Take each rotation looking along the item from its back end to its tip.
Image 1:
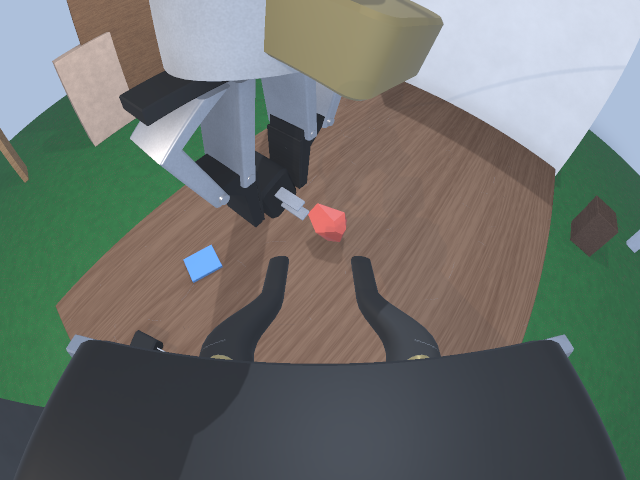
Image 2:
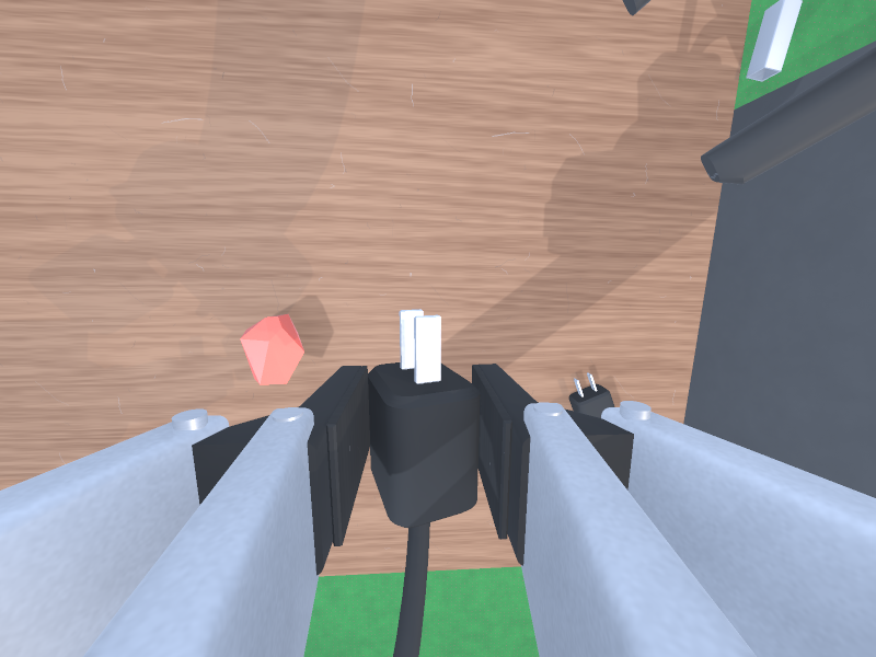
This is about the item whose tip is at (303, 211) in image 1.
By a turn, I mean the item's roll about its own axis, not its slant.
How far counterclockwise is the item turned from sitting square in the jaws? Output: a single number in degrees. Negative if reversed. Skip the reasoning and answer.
-19
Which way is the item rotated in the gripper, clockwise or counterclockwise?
Clockwise
